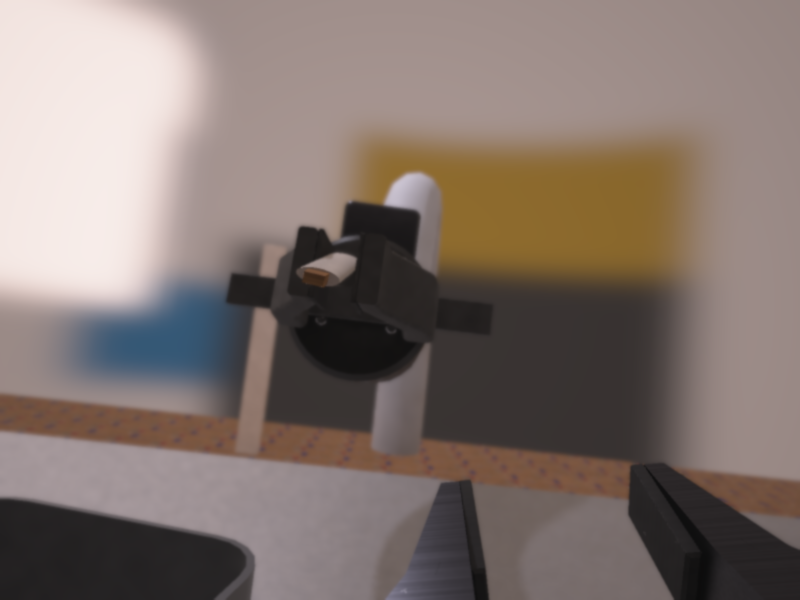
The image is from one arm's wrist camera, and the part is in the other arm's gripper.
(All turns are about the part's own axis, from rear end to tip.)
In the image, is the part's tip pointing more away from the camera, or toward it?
Toward

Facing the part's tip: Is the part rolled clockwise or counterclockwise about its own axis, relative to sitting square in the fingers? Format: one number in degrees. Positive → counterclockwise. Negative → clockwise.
-7

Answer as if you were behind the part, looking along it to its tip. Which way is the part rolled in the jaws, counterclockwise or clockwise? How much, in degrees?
7 deg counterclockwise

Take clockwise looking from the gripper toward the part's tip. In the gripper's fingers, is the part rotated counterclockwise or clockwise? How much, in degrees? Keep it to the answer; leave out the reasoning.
7 deg counterclockwise
